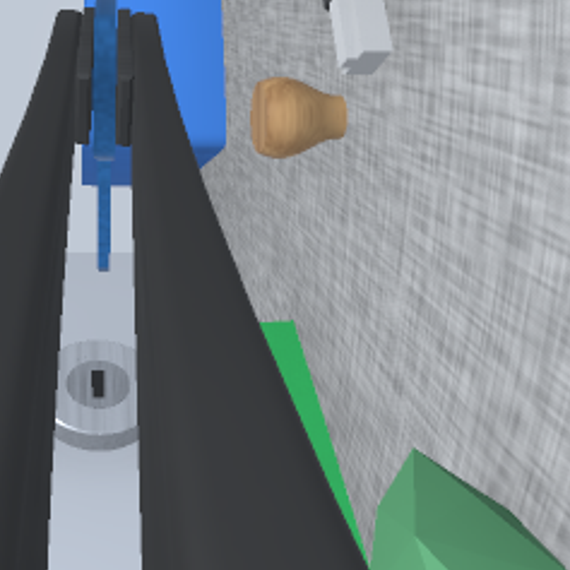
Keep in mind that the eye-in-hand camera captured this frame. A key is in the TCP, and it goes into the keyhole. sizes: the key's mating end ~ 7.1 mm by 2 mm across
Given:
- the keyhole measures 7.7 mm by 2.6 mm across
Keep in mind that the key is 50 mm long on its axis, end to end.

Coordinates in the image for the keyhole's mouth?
(98, 383)

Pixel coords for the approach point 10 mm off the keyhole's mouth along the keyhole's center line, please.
(98, 352)

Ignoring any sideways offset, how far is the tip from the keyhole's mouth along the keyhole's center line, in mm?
34 mm

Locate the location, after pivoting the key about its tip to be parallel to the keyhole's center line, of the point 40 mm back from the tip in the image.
(110, 60)
